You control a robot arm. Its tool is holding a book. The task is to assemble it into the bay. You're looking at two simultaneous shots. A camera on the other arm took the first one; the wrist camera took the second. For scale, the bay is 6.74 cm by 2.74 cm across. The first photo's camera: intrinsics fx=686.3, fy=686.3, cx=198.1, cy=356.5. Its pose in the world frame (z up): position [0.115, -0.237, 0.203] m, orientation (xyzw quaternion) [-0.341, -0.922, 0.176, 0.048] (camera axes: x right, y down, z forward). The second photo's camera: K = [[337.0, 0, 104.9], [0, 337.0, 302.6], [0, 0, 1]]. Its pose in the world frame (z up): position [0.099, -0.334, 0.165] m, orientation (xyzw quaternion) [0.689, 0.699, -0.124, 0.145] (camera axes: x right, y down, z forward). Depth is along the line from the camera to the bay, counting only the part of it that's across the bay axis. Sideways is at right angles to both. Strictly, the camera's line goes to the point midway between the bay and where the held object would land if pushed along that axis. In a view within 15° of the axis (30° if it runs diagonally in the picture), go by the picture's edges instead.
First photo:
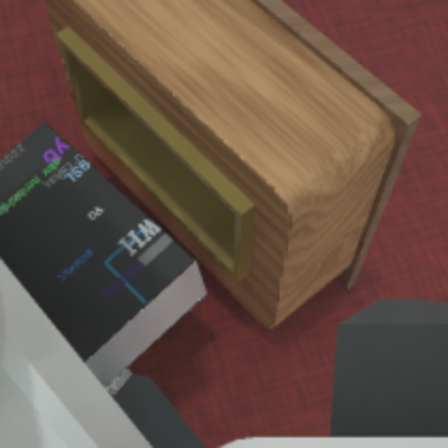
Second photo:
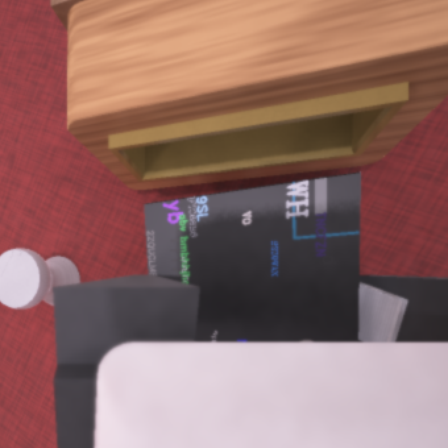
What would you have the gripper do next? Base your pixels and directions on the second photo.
Tilt the book's rear end 3° to the left and 7° toward the viewer, pivoting on its leading end. Roll it 2° clockwise, as seen from its rear end. Shift the book 9.9 mm toward the viewer. Then slide it straight in.
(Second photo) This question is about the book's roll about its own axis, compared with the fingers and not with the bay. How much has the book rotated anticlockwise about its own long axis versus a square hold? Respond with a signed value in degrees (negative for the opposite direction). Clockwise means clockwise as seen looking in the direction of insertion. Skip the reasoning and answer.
24
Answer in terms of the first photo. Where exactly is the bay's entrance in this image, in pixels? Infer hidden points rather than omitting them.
x=149, y=161
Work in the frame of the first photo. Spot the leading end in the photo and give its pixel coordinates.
x=126, y=207
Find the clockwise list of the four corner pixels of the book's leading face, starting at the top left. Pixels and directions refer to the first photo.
x=45, y=120, x=195, y=259, x=207, y=294, x=70, y=166
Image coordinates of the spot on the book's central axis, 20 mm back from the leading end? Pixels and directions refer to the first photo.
x=72, y=255
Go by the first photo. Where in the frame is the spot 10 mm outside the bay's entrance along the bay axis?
x=120, y=182
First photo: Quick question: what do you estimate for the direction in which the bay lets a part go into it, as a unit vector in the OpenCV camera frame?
[0.76, -0.61, 0.21]
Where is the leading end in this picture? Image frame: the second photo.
x=240, y=194
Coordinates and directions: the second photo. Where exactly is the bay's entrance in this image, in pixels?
x=236, y=152
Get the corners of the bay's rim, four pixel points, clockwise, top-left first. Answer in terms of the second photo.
x=121, y=151, x=386, y=109, x=351, y=153, x=144, y=178
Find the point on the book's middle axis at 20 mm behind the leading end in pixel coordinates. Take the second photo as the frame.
x=242, y=253
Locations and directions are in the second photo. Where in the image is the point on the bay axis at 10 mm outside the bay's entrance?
x=235, y=184
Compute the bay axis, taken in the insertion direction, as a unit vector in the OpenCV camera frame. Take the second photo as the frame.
[0.01, -1.00, -0.03]
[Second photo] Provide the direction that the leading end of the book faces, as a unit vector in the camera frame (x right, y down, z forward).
[-0.08, -0.99, -0.12]
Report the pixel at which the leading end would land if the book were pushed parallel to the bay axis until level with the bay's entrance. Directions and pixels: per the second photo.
x=241, y=162
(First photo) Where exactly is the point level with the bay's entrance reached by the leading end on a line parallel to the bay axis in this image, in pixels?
x=156, y=186
